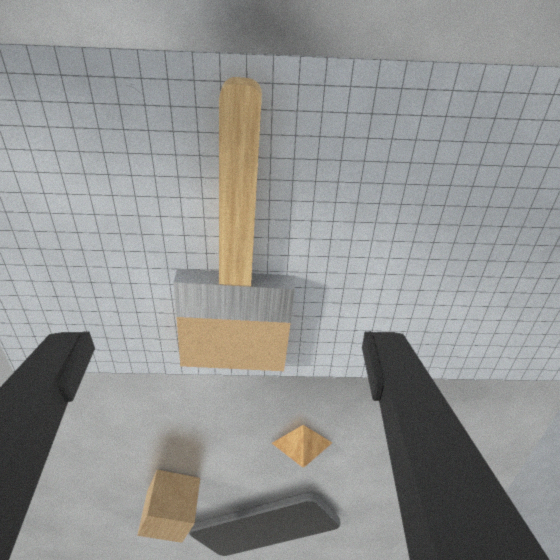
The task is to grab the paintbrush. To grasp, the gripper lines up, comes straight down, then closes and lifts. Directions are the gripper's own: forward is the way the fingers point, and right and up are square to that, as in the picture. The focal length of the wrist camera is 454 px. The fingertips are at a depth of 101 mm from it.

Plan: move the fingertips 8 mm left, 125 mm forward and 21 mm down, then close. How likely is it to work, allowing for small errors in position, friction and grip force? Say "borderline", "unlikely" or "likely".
unlikely

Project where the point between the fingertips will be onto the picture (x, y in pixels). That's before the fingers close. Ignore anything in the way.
[234, 180]

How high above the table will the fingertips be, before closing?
15 mm

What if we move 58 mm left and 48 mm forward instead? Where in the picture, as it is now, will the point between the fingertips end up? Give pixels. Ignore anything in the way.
[50, 225]

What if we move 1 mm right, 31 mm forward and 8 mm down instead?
[240, 281]

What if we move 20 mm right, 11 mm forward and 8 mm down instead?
[312, 328]
